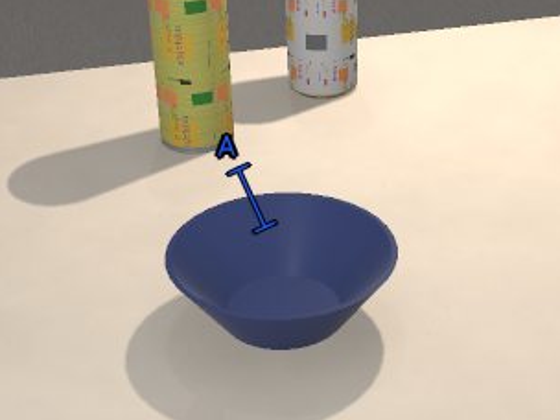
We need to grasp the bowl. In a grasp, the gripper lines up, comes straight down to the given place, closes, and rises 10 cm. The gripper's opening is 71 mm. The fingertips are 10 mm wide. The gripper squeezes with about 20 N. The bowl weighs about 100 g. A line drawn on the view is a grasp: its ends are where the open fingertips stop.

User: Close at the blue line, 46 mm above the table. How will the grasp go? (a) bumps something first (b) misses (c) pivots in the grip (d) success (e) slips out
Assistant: b
